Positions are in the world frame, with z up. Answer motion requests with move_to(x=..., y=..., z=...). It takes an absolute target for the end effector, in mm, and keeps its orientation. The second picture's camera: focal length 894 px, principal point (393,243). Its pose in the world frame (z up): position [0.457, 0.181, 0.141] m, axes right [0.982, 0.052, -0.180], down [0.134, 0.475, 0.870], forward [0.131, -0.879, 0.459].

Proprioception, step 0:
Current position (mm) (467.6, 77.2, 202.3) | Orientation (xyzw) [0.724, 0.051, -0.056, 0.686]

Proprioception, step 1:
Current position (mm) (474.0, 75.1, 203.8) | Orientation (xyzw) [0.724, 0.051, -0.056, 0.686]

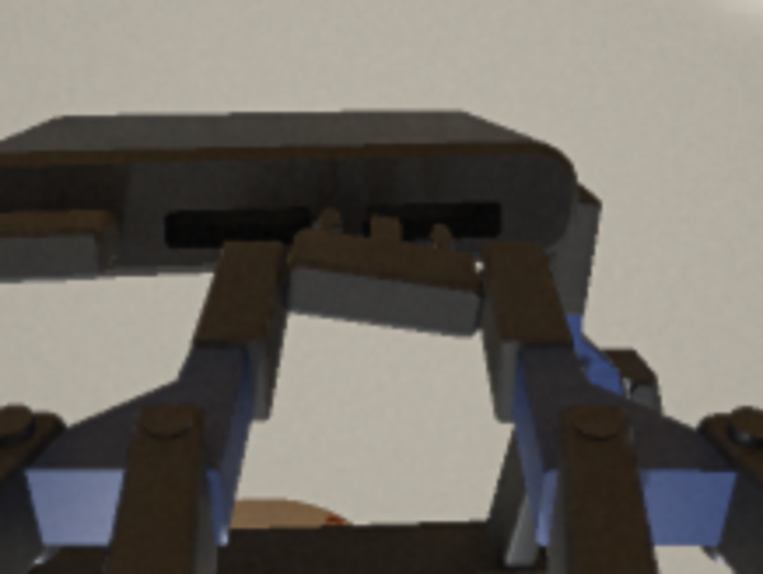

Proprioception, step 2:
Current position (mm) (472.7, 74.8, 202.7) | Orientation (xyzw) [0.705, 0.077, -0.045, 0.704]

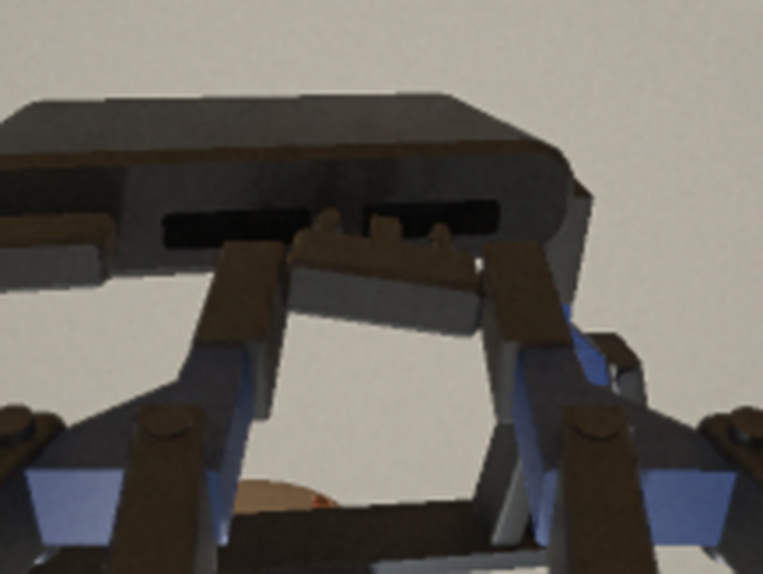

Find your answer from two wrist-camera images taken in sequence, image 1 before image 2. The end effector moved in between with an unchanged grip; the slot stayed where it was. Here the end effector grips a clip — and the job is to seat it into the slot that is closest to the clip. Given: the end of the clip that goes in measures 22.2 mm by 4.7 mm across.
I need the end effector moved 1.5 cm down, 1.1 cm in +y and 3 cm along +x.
move_to(x=502.7, y=85.8, z=187.7)
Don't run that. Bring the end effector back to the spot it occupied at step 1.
move_to(x=474.0, y=75.1, z=203.8)
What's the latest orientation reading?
[0.705, 0.077, -0.045, 0.704]
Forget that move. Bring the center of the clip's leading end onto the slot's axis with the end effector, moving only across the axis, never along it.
move_to(x=481.2, y=73.5, z=201.0)
